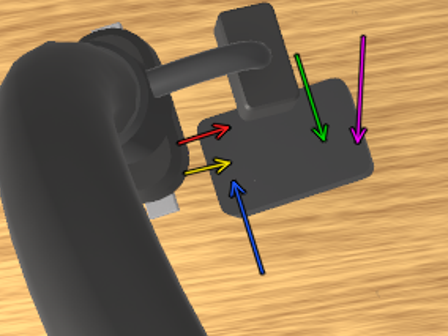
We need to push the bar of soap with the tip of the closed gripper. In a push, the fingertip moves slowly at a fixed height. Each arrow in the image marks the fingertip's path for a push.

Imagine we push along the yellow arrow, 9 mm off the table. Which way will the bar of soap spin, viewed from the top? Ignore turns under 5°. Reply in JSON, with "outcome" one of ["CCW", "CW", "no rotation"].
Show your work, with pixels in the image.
The push goes from (185, 173) to (228, 162).
In the image, it goes mostly right.
The center of mass is at (286, 148).
The push's line passes through the center of mass.
Pushing right, through the center of mass, slides it with almost no turn.
Answer: {"outcome": "no rotation"}
